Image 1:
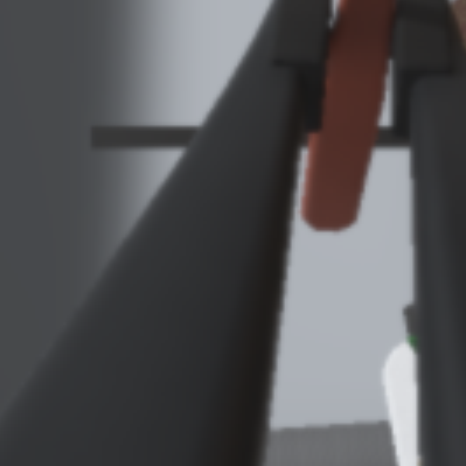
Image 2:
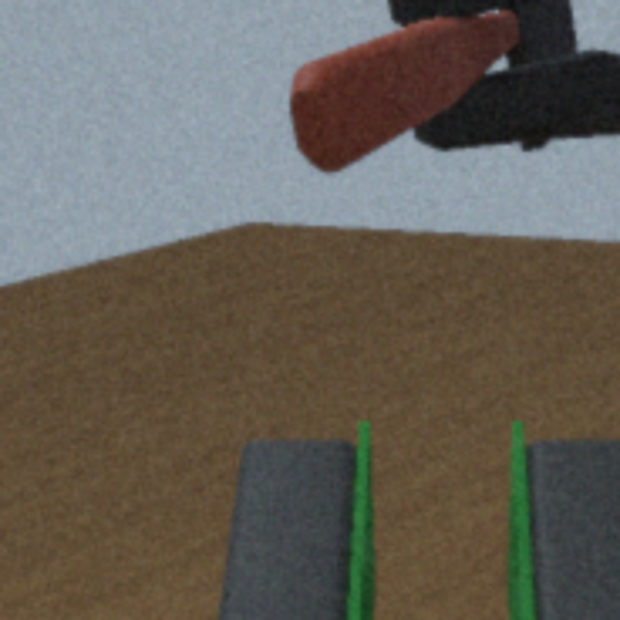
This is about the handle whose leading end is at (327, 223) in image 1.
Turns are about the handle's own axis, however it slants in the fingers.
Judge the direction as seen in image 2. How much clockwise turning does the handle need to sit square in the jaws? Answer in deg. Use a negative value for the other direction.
-0.1
